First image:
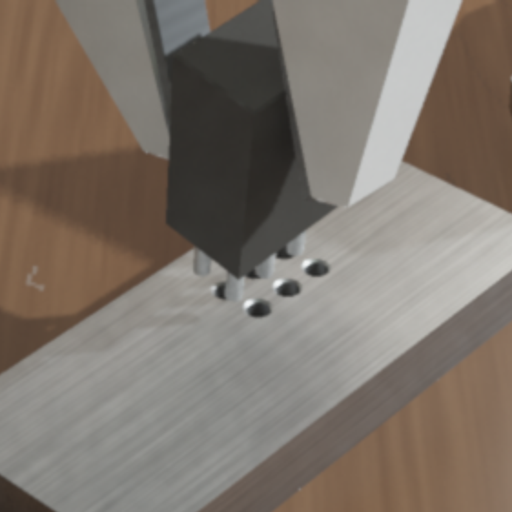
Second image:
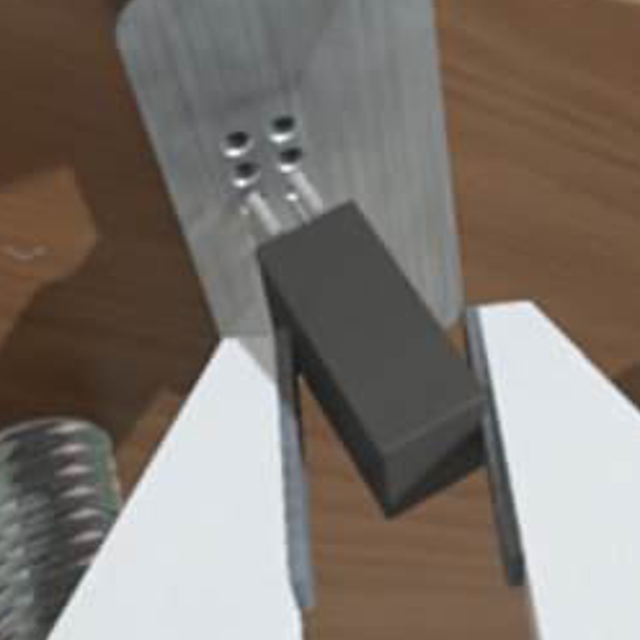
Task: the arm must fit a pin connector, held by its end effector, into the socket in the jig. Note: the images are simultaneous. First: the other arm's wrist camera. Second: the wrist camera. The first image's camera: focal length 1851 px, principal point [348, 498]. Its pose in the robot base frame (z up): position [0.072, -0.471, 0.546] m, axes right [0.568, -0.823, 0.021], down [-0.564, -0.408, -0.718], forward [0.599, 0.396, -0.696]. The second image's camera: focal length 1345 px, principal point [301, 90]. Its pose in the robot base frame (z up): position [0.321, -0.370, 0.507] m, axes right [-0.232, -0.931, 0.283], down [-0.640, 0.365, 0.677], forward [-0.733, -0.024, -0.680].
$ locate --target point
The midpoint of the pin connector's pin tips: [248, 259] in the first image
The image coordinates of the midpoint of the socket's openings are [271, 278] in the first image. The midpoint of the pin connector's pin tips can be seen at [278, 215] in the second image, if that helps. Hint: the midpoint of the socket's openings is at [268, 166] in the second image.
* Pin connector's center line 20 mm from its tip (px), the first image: [261, 132]
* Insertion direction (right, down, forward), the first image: [-0.02, 0.72, 0.70]
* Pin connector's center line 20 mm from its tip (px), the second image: [372, 360]
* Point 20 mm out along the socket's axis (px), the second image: [322, 313]
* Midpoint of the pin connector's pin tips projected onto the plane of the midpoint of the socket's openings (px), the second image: [267, 186]
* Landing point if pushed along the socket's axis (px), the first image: [249, 289]

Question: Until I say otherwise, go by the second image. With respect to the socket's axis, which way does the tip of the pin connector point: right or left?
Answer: Left

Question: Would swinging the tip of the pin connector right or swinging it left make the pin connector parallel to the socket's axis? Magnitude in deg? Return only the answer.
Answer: 11 deg right

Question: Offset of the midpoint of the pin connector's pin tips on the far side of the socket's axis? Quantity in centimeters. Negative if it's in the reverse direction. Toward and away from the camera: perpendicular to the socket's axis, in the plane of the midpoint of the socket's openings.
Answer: 0.31

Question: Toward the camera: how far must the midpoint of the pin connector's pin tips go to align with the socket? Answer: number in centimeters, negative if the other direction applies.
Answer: 0.31

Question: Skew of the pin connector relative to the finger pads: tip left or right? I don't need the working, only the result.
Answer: Left

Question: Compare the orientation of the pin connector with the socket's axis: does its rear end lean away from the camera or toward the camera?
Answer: Away

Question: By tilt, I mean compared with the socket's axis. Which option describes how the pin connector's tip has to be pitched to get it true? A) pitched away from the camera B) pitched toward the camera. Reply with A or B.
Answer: A

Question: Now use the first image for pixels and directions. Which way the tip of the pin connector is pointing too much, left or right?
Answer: It points too much to the left.

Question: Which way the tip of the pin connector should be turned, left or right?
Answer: It should be turned to the right.
